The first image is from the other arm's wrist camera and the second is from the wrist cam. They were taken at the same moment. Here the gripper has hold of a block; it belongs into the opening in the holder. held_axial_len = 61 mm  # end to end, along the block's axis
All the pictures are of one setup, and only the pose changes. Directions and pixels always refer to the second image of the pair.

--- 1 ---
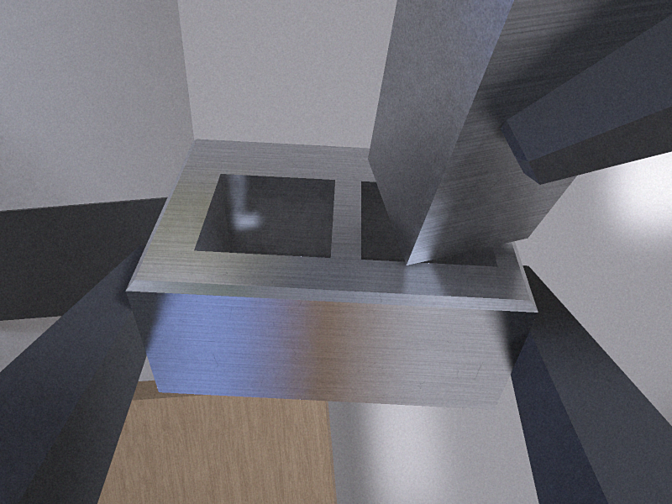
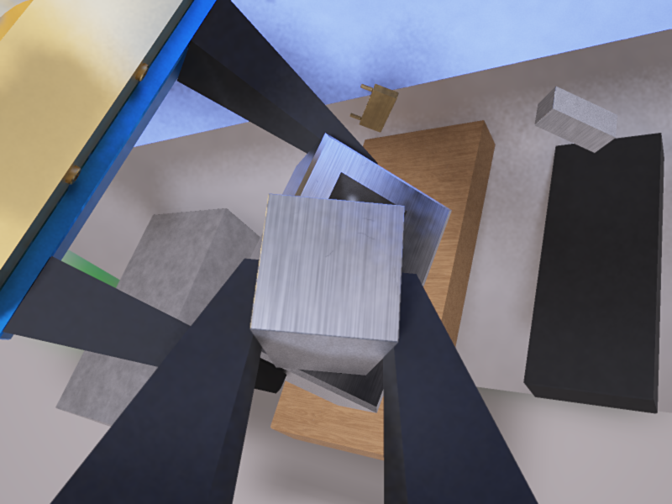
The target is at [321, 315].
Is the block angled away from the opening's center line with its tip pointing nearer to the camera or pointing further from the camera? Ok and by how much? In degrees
18° further
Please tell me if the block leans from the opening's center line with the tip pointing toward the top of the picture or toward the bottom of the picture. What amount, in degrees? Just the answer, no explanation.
10° down
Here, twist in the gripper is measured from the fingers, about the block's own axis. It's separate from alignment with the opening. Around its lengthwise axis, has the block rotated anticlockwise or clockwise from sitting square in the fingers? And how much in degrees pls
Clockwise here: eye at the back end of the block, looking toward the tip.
0°
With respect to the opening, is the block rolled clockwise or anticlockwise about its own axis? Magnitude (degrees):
18° anticlockwise
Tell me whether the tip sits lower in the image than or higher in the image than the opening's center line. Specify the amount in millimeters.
3.4 mm lower
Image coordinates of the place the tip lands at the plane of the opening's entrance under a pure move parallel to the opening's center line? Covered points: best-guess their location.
[318, 327]
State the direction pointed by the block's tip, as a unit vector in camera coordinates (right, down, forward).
[-0.04, 0.31, 0.95]

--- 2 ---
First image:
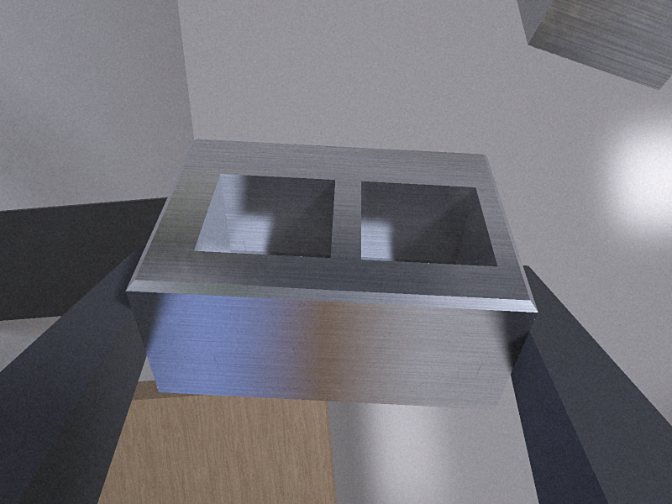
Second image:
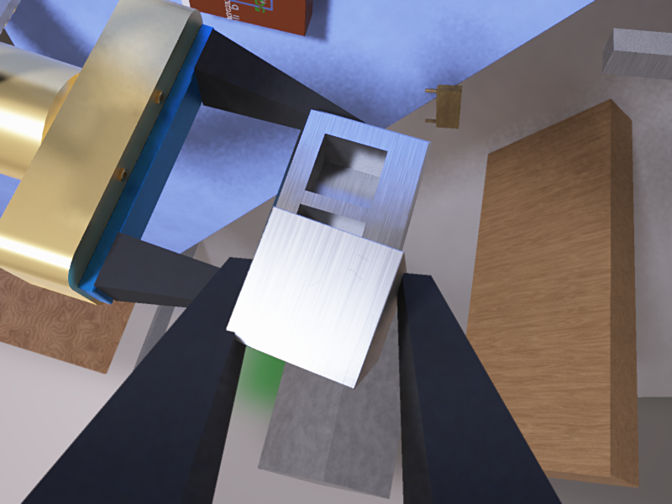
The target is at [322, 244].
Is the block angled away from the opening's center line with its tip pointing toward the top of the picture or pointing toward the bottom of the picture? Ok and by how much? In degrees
11° up
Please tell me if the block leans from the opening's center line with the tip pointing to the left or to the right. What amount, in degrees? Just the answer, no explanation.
10° right
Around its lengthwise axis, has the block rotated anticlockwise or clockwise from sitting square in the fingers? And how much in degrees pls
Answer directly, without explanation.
15° clockwise
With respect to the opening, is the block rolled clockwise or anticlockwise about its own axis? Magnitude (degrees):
4° clockwise
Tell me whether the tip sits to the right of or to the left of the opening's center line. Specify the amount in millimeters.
8.3 mm right
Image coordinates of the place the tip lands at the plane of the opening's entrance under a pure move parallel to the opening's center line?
[345, 325]
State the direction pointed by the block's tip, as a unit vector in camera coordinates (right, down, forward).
[0.14, 0.13, 0.98]

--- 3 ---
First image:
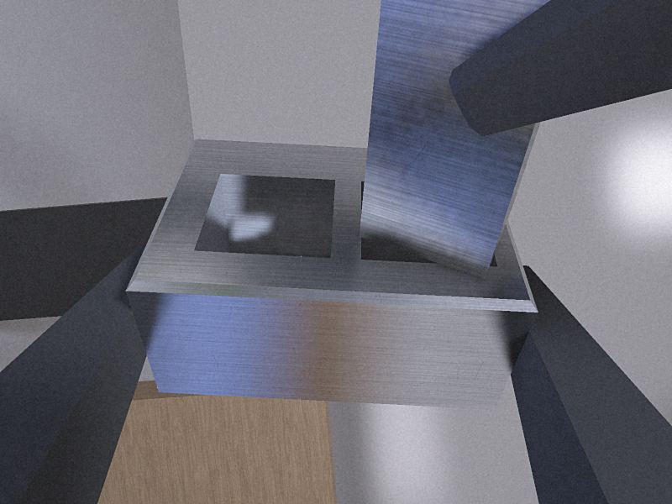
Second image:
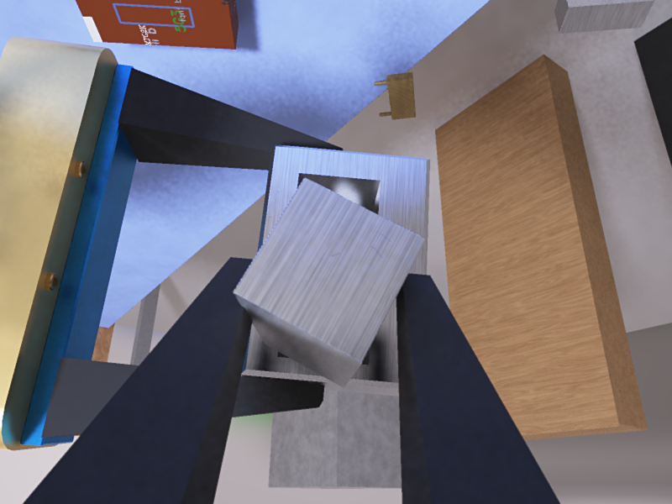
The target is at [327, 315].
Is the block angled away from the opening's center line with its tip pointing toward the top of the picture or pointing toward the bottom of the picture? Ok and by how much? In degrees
0°
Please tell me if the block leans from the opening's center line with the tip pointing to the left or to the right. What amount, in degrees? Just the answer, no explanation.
0°
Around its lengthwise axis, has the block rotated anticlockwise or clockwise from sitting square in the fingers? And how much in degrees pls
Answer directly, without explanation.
24° clockwise
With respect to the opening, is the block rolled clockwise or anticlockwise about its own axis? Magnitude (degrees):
24° clockwise
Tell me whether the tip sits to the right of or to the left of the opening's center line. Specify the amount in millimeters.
0.4 mm left
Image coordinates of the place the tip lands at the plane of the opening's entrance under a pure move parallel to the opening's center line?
[325, 326]
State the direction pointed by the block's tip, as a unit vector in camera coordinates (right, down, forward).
[-0.04, 0.31, 0.95]

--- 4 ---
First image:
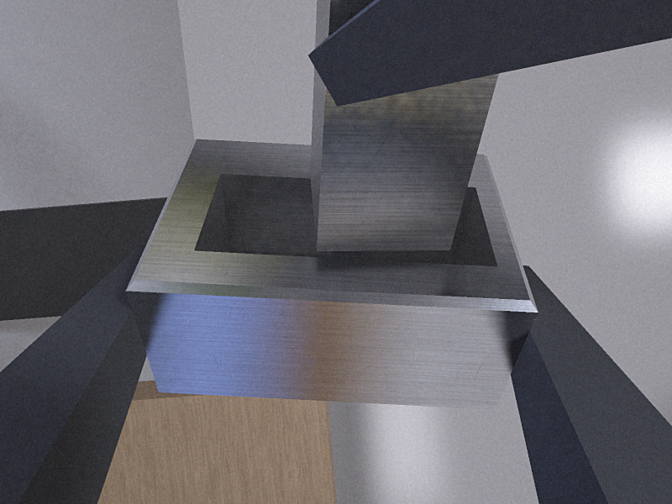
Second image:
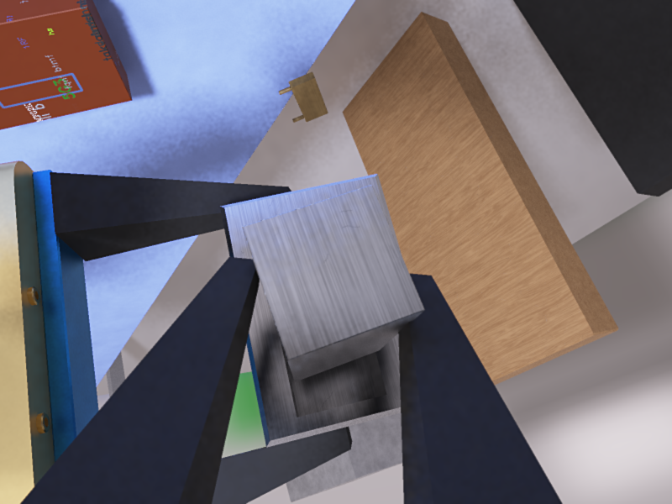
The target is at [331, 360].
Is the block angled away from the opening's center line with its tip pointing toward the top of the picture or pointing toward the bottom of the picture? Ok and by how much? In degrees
1° up
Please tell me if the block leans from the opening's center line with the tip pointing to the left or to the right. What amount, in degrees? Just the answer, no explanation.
1° left
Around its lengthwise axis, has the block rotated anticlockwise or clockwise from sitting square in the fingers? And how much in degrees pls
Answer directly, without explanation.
25° anticlockwise
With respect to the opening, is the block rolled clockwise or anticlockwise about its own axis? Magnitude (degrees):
7° anticlockwise
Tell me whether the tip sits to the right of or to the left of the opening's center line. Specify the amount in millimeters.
2.7 mm left
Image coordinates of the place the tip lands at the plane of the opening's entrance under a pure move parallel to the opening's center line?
[322, 325]
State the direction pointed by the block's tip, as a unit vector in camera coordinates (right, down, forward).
[-0.05, 0.29, 0.96]

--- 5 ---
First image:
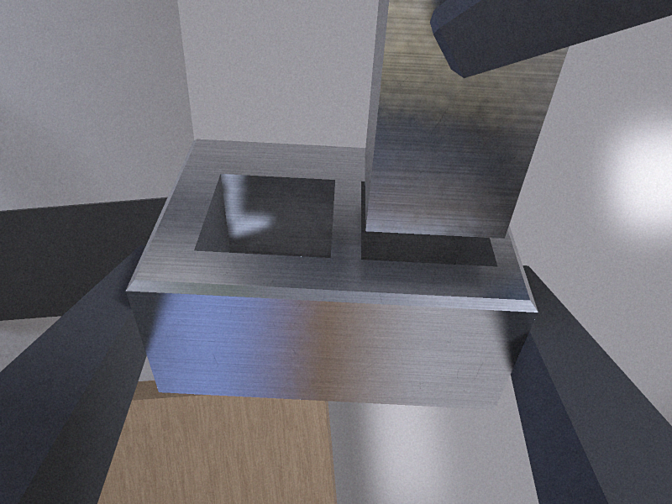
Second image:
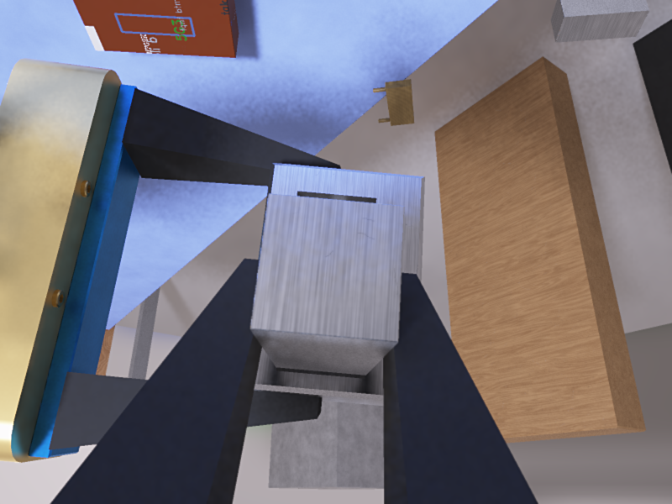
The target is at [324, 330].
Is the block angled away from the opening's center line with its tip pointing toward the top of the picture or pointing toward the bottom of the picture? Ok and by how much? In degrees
0°
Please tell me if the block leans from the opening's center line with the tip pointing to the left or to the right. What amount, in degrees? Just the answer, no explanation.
0°
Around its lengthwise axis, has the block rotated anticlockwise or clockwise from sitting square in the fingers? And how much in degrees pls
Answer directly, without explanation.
0°
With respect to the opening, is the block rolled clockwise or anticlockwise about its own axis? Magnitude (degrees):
0°
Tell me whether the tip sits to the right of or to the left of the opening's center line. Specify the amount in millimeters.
0.0 mm
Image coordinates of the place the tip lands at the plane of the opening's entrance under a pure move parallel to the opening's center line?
[324, 330]
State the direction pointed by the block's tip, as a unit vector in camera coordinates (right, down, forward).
[-0.04, 0.31, 0.95]
